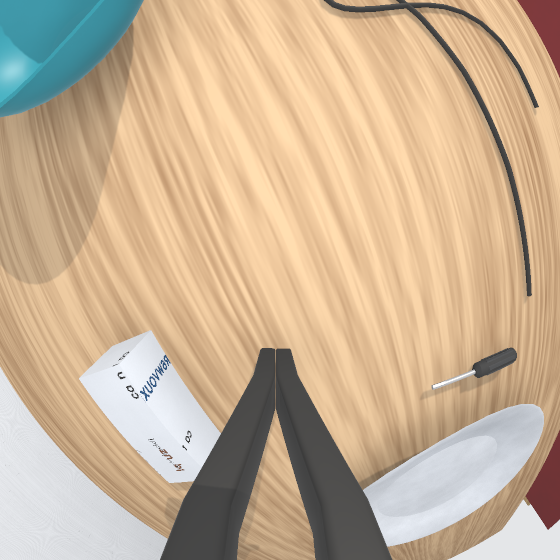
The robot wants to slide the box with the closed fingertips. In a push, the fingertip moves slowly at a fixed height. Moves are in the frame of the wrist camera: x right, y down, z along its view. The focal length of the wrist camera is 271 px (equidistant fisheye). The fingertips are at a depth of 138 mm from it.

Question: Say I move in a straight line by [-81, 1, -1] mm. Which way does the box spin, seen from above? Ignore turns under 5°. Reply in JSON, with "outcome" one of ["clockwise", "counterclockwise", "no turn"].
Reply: {"outcome": "counterclockwise"}
